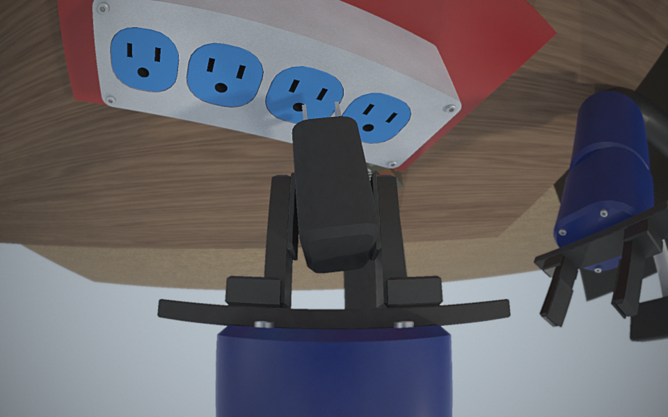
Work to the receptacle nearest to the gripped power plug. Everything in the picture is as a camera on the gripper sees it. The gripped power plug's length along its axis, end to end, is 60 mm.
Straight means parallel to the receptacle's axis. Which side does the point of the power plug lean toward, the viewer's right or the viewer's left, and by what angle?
The viewer's left, 5°
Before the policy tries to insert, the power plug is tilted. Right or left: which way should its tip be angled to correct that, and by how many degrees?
Right, 5 degrees
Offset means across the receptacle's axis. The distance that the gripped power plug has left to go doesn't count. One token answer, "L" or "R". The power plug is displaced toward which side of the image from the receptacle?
R
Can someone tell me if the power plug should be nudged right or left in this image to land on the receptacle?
It should be nudged left.
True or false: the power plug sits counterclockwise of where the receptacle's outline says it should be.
True.
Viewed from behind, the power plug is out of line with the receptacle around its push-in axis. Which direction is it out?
Counterclockwise
